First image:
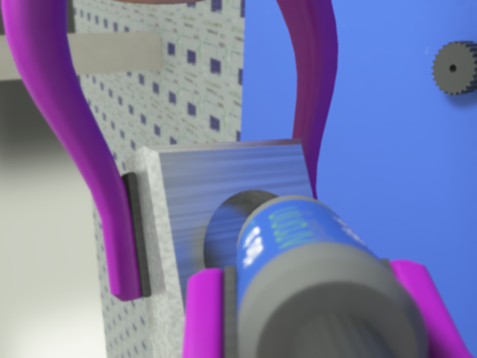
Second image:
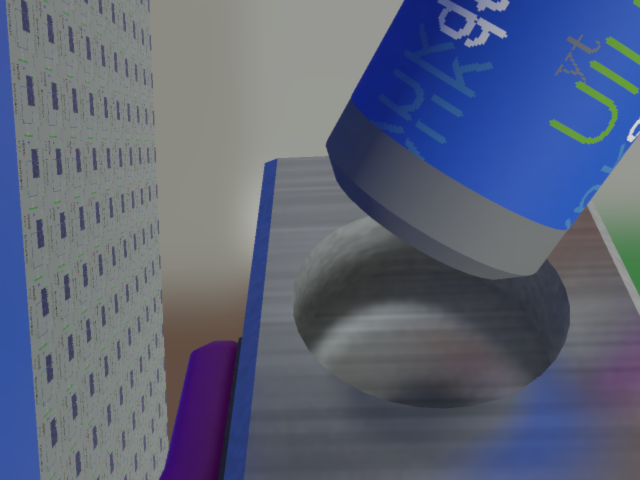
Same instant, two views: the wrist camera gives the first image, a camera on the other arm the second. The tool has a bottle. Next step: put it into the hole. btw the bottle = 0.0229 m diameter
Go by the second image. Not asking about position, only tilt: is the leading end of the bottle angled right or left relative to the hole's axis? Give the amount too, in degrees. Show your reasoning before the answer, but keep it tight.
Leading end at [420, 218]
20 mm back along its center line: [544, 25]
If it were straight, that would be at [432, 13]
The difference has a component of 120.1 px right
At about 12.8 px/mm, that's 120.1 / 12.8 = 9.4 mm
Its rear end leans asin(9.4 / 20) = 28° that way, so its leading end points left
Answer: Left, 28°

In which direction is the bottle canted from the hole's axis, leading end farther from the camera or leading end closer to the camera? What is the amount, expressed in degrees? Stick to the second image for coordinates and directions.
Closer, 24°
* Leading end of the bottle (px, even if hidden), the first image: [291, 247]
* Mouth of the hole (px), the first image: [261, 252]
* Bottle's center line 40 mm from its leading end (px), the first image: [328, 337]
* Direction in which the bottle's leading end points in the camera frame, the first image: [-0.01, -0.15, 0.99]
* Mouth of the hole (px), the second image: [427, 292]
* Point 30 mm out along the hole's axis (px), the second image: [447, 15]
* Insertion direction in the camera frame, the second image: [0.06, 0.75, 0.66]
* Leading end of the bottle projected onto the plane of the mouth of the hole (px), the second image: [416, 293]
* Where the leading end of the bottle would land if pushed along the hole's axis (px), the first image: [265, 251]
